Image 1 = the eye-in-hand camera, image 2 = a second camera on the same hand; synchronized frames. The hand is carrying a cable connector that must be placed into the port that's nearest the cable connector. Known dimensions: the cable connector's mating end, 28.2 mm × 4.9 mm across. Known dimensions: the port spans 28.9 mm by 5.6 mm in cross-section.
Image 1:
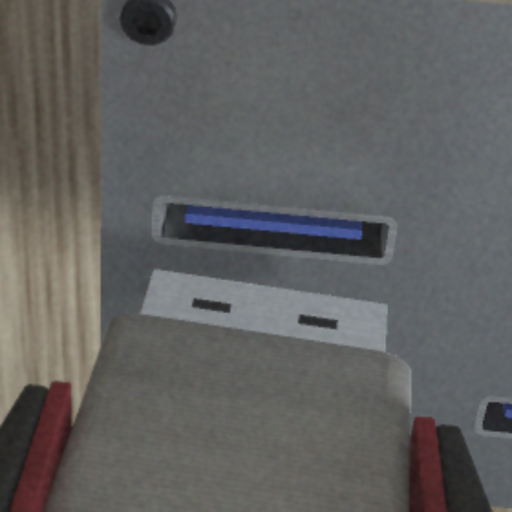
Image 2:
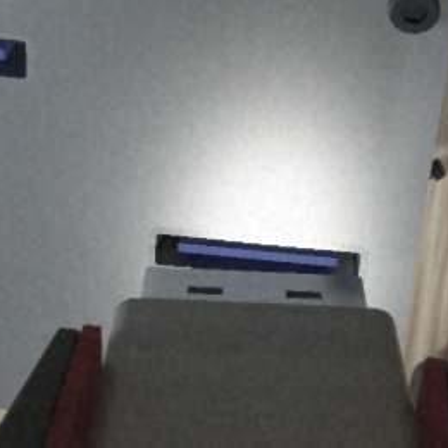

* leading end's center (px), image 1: (268,299)
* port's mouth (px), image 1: (273,230)
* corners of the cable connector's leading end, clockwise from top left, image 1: (153,267), (387,302), (382,331), (153,296)
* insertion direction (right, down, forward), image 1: [0.05, -0.45, 0.89]
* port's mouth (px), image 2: (257,258)
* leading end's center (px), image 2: (253,286)
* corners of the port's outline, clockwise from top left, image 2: (155,233), (361,252), (357,284), (154,264)
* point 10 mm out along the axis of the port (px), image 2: (251,309)
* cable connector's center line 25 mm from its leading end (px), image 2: (254,434)
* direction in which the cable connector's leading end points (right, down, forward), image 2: [-0.03, -0.34, 0.94]
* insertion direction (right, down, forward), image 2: [0.05, -0.41, 0.91]
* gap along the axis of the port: 9.2 mm
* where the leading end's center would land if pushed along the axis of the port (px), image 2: (258,240)
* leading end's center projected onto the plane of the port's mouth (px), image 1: (271,250)
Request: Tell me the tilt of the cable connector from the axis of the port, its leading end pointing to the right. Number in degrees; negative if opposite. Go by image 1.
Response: 5
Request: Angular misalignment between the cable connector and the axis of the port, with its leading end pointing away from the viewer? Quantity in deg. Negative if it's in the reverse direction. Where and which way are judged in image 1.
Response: -5
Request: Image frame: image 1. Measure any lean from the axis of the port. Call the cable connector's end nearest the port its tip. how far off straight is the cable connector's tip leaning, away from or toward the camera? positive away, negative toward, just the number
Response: -5°
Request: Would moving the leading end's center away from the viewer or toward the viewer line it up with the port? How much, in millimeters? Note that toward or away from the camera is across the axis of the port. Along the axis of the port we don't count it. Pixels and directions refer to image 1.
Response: toward, 3.2 mm
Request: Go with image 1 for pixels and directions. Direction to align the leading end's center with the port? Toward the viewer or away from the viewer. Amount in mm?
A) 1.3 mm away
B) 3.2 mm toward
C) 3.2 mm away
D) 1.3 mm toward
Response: B
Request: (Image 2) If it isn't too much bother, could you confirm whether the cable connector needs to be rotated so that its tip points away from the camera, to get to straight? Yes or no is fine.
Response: No
